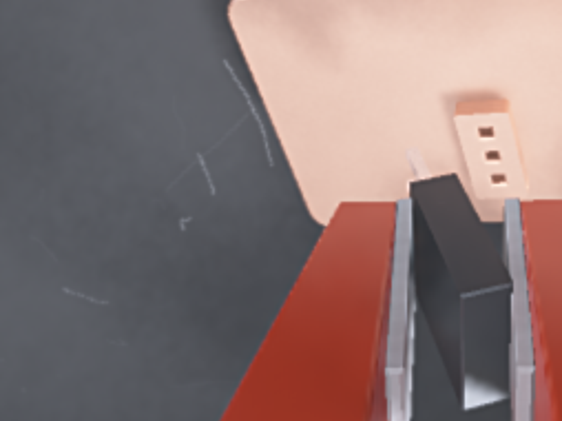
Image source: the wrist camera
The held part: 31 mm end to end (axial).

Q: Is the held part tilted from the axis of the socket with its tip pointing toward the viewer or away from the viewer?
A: Away

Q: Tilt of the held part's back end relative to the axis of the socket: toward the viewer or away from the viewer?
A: Toward

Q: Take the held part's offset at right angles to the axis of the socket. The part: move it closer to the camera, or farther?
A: Farther

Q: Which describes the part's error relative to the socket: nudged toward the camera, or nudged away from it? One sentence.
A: It's nudged toward the camera.

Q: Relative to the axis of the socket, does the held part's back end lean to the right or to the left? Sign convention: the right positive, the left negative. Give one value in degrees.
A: 22

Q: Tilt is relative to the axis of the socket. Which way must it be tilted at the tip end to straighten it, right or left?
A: right

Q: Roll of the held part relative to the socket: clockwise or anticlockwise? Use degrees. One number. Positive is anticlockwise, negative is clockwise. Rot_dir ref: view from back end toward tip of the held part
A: -12

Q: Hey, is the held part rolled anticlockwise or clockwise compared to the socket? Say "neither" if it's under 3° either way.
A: Clockwise

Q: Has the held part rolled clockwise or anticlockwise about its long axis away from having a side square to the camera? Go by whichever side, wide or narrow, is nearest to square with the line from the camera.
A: Clockwise

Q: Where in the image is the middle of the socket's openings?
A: [491, 157]

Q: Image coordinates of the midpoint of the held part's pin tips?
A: [412, 183]

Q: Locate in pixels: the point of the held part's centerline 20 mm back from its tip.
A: [457, 282]

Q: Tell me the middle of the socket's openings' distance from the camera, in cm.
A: 16.1 cm

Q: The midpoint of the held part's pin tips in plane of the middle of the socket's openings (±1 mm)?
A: No

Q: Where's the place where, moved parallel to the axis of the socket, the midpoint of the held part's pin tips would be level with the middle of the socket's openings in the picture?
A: [425, 113]

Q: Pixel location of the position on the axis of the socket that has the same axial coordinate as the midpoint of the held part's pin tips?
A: [484, 228]
